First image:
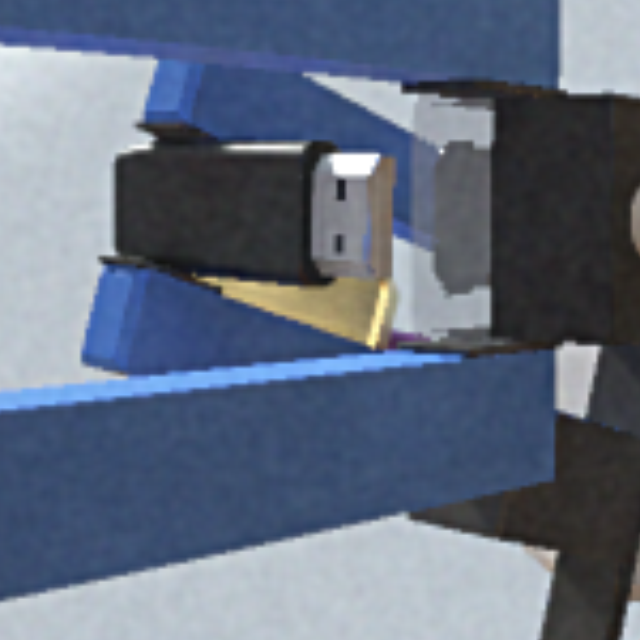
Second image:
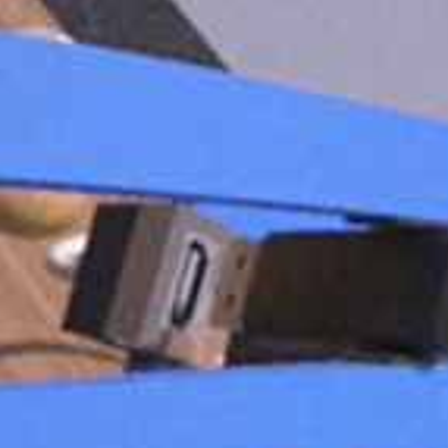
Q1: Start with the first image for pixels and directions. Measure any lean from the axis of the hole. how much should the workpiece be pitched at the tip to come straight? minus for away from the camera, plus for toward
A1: -1.7°

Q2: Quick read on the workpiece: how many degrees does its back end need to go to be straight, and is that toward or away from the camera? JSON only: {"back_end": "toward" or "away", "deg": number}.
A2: {"back_end": "toward", "deg": 1.7}

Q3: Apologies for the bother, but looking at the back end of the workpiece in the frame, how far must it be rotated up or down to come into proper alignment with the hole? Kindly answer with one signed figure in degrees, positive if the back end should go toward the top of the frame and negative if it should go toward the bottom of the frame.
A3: -2.4°

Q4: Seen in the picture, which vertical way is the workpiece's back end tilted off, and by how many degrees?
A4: Up, 2.4°

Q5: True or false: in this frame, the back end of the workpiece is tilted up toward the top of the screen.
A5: True

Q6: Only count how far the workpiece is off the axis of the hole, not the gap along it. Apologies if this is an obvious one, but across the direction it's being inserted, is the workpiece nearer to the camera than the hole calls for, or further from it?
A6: further

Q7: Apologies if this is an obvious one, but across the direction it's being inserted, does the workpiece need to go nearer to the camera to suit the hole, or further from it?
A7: nearer
